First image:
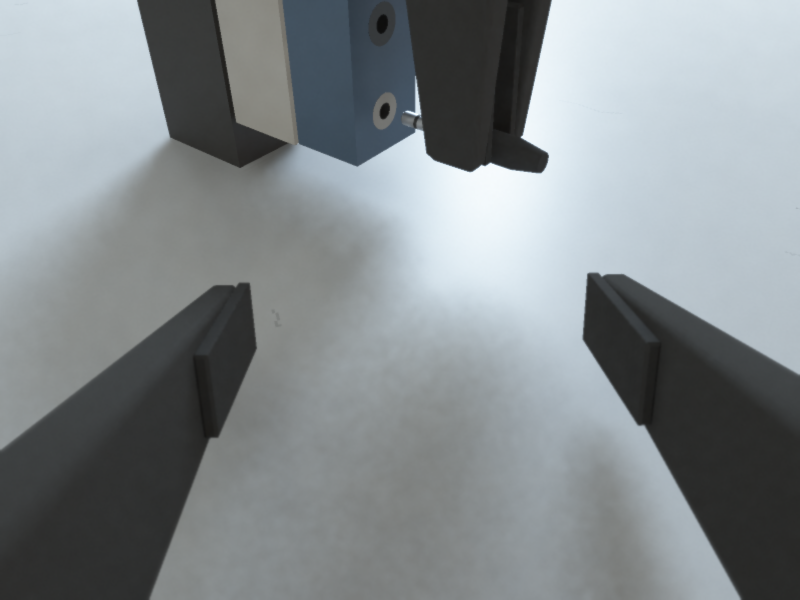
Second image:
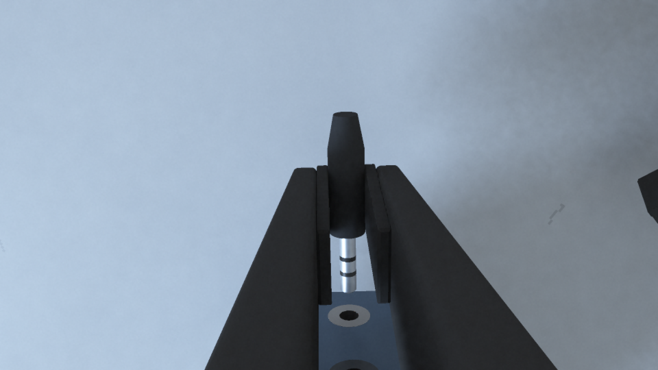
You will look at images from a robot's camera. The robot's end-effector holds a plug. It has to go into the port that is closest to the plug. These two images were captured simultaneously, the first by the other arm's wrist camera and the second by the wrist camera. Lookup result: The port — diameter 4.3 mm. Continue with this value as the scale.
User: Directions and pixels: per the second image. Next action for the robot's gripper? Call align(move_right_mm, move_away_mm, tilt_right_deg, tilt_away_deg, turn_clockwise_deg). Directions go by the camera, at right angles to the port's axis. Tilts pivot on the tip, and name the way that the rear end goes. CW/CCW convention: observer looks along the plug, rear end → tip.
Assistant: align(0.0, 0.0, 0, 0, 0)

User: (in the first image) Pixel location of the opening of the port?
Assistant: (384, 111)

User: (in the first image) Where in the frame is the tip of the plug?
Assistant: (404, 117)

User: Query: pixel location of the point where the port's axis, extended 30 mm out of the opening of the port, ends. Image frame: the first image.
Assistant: (484, 143)

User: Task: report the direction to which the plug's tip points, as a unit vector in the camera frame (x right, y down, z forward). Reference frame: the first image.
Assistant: [-0.78, -0.39, 0.49]

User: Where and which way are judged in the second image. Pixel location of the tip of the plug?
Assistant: (348, 290)

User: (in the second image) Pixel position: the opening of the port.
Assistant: (349, 315)

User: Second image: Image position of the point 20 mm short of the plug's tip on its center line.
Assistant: (346, 205)

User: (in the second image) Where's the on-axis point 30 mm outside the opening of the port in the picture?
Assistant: (346, 187)

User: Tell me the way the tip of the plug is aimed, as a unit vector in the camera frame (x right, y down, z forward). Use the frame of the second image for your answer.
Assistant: [0.03, 0.94, 0.33]

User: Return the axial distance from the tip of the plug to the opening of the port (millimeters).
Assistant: 6.2

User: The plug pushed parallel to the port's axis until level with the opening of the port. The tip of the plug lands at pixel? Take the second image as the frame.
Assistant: (348, 315)

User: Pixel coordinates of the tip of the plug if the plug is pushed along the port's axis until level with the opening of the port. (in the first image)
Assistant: (384, 110)
